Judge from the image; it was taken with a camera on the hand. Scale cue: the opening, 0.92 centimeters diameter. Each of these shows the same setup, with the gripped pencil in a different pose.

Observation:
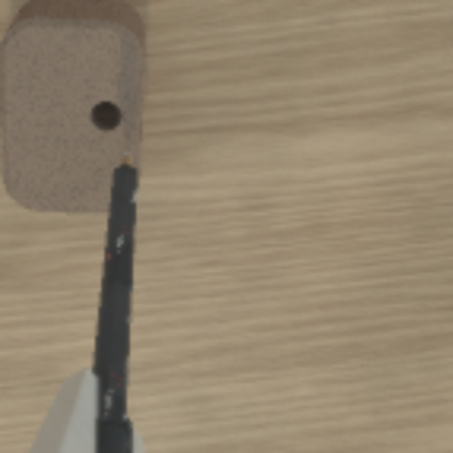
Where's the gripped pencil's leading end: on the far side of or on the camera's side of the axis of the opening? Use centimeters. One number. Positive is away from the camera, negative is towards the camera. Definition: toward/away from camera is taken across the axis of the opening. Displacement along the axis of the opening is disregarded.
+1.03

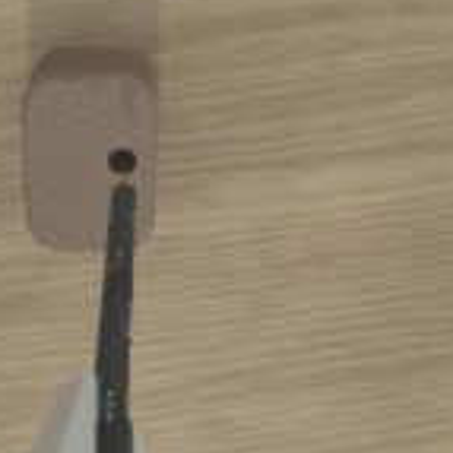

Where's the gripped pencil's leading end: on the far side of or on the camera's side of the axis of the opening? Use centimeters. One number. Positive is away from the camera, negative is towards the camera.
-0.10

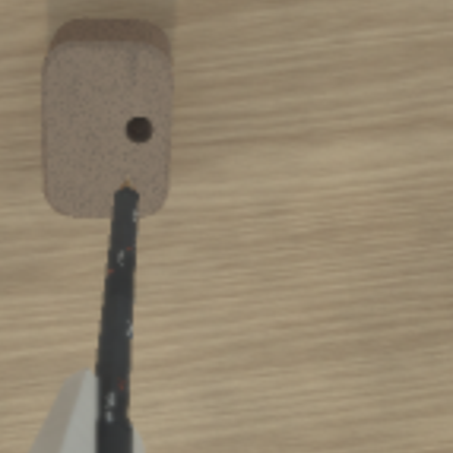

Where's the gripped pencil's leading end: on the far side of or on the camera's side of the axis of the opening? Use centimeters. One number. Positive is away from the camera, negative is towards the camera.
+0.75

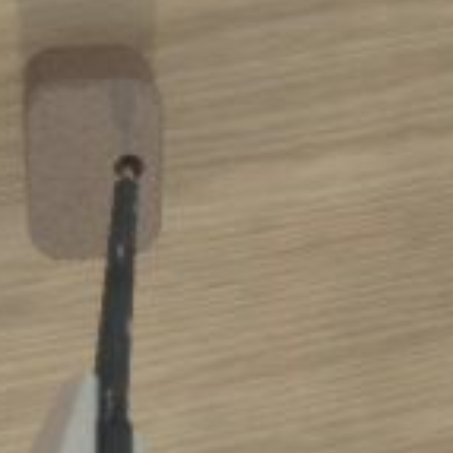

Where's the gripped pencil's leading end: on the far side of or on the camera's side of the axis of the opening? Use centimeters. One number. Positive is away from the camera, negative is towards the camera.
-0.14

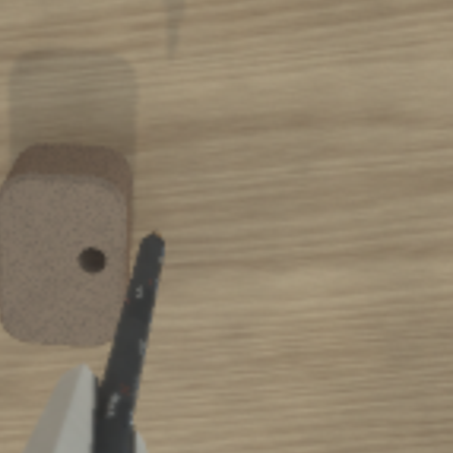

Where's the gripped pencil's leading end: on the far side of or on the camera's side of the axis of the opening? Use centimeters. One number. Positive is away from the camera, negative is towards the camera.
-1.77

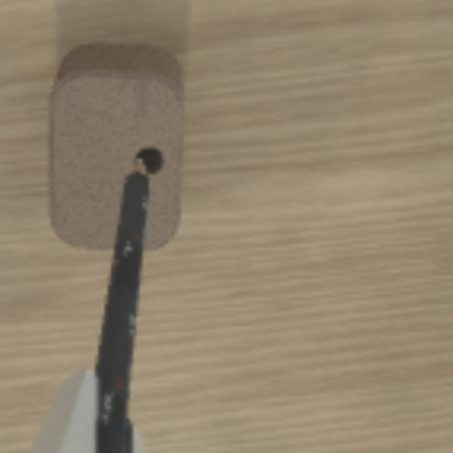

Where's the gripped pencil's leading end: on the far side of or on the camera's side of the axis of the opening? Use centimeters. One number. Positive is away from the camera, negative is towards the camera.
-0.42

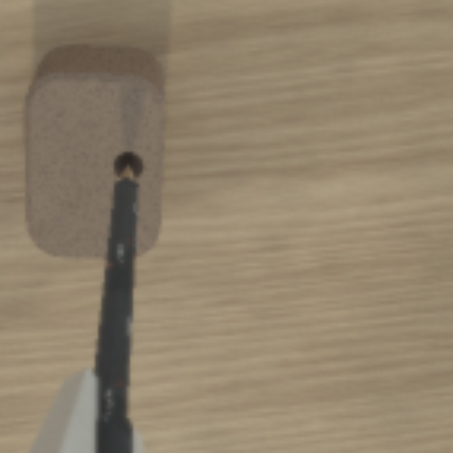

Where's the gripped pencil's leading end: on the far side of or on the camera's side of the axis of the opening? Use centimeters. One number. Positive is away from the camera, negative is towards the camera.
0.00

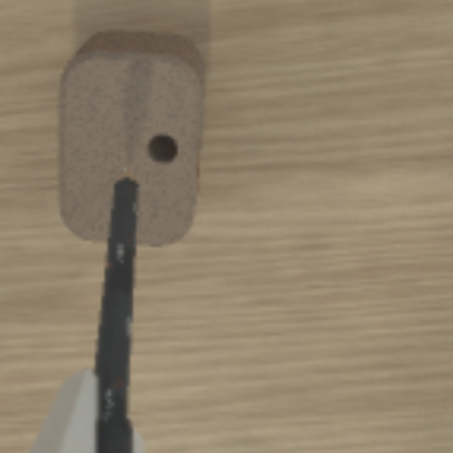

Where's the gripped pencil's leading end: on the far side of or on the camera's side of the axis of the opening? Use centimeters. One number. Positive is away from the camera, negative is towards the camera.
+0.84
